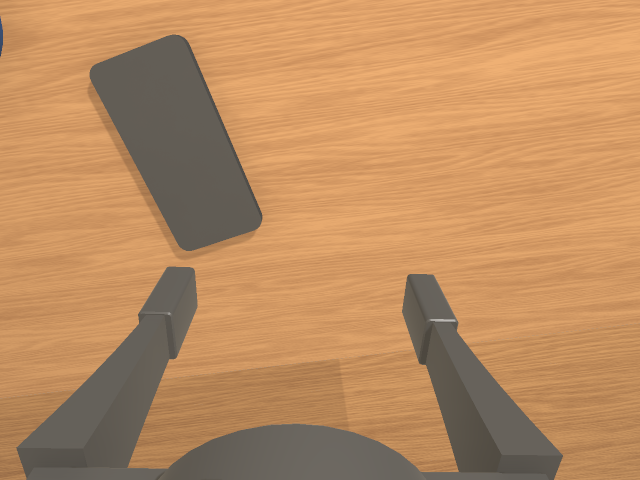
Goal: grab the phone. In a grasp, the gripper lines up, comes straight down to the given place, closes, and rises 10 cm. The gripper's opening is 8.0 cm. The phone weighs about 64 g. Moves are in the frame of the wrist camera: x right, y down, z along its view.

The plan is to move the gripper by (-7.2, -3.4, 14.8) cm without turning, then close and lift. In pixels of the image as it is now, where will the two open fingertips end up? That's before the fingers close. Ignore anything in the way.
(153, 217) and (265, 221)

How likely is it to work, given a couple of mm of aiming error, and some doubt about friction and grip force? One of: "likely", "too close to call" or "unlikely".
unlikely
